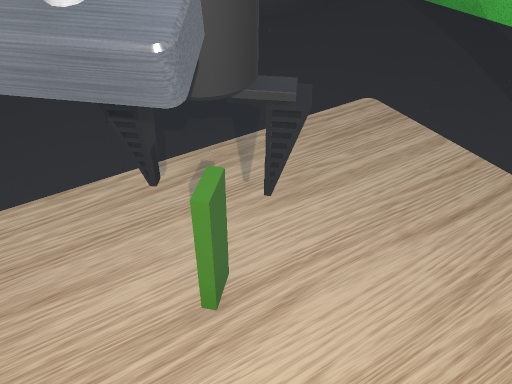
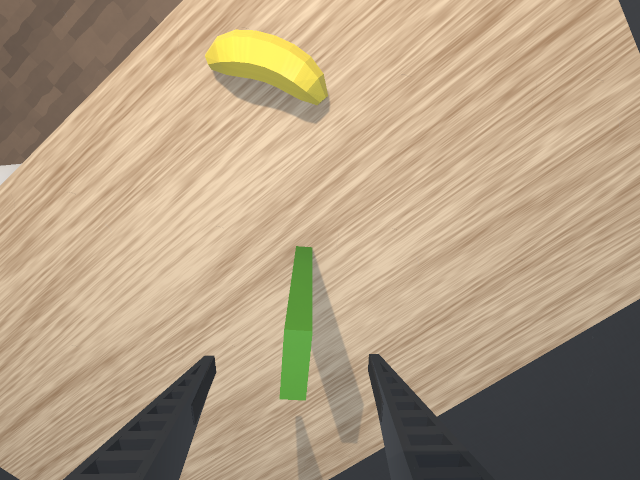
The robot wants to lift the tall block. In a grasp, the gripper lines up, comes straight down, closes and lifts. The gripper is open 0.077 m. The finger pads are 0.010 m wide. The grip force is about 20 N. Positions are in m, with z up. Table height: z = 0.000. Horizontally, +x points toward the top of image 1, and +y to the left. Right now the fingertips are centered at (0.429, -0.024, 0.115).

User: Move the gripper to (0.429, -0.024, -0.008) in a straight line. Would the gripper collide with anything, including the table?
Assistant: Yes.
